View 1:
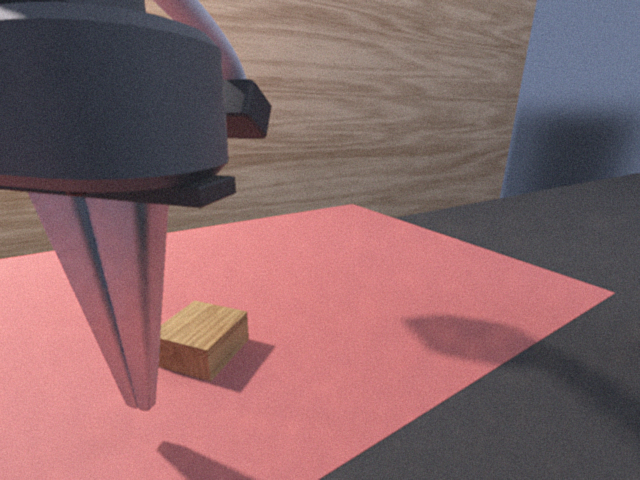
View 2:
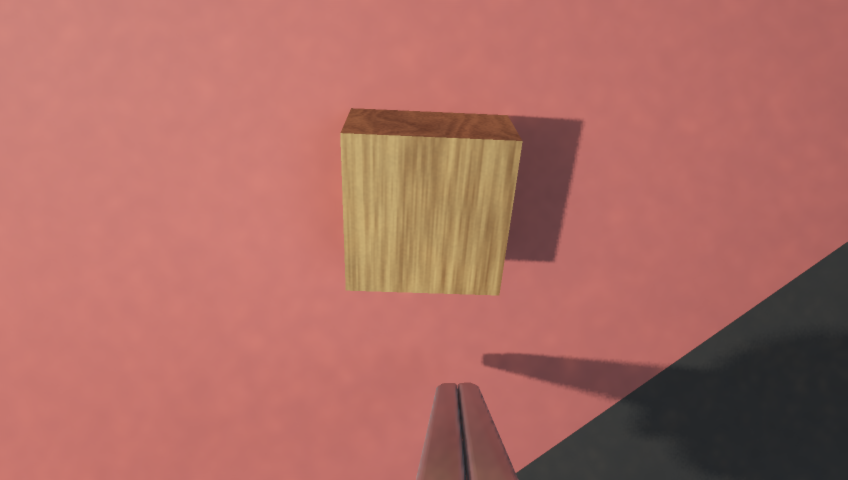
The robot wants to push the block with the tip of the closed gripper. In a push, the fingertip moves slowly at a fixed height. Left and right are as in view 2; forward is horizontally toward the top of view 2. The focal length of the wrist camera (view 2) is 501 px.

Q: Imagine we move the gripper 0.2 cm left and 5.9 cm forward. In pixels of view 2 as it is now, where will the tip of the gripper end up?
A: (457, 203)

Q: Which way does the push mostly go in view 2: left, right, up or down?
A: up

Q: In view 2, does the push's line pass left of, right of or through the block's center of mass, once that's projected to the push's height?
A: Right of it

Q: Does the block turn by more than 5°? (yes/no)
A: yes
